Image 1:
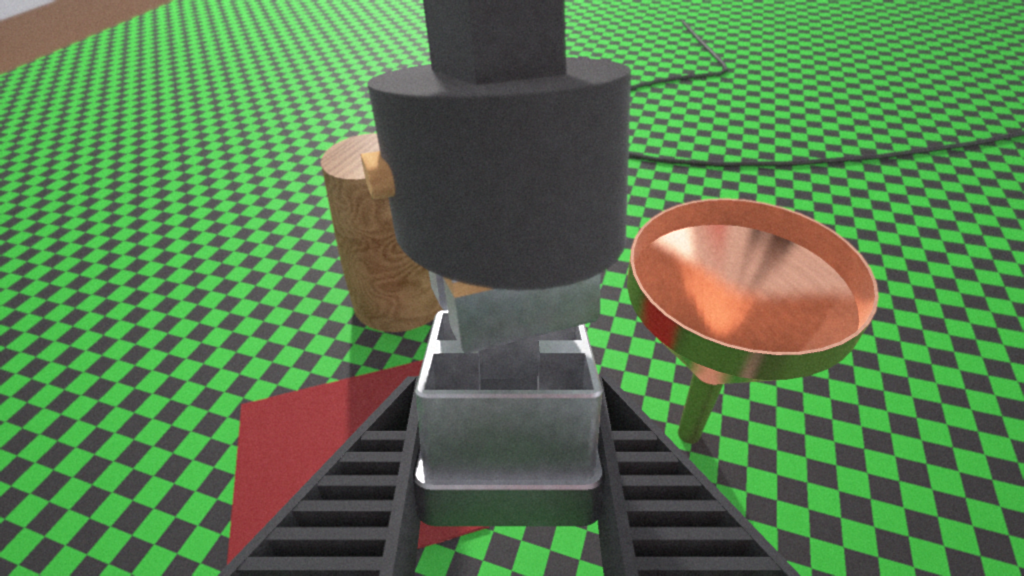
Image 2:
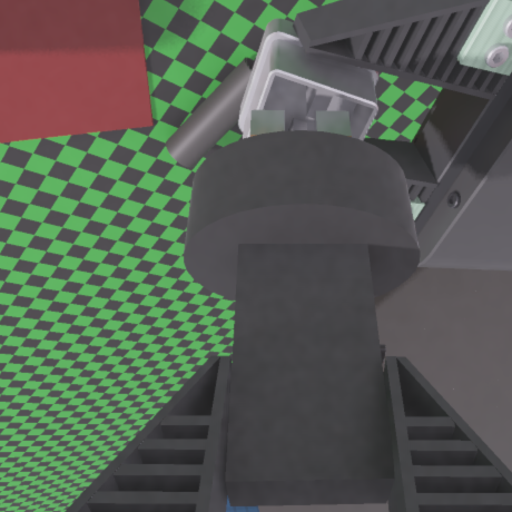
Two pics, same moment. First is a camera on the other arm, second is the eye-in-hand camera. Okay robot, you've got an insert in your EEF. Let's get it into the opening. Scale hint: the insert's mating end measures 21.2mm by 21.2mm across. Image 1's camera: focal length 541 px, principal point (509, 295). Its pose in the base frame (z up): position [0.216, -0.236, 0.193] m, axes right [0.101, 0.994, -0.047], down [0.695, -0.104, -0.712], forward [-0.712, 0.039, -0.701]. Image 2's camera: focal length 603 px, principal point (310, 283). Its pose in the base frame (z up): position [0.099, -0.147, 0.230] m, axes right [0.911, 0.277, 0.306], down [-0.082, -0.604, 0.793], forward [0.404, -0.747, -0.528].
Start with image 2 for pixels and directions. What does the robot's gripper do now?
Tilt the insert's back end 5° closer to the camera, pivoting on its leading end. Roll it 19° clockwise, as seen from its back end. Move the insert 1.9 mm right. Then slide it straight in.
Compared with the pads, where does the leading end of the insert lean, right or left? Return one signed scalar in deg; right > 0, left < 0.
-2
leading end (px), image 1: (510, 306)
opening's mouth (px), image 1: (509, 346)
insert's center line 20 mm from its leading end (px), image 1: (499, 185)
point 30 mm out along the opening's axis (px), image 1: (509, 158)
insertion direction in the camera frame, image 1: [0.00, 0.90, 0.43]
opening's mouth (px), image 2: (307, 135)
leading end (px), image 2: (298, 147)
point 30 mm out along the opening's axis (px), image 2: (308, 216)
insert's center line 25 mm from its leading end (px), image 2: (301, 224)
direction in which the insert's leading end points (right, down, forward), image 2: [-0.03, -0.78, 0.62]
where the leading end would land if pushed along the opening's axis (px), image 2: (298, 132)
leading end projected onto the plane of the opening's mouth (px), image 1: (510, 339)
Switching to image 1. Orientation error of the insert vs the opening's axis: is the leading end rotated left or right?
right
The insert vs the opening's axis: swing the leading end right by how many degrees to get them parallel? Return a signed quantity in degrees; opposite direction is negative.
-4
